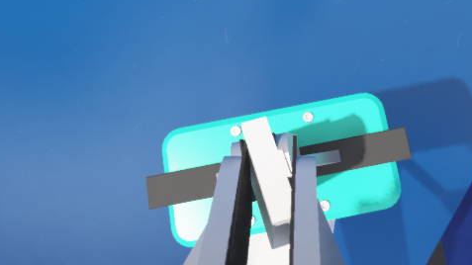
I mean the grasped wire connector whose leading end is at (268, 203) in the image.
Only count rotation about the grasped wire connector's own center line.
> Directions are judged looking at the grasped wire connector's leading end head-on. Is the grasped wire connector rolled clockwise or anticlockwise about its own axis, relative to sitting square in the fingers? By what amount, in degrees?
20° clockwise
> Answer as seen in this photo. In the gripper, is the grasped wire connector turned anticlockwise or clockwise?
anticlockwise
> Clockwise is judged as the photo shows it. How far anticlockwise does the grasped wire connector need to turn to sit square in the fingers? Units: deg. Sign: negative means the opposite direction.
-20
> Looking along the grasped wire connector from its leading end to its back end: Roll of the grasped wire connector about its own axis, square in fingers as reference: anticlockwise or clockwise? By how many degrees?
20° clockwise
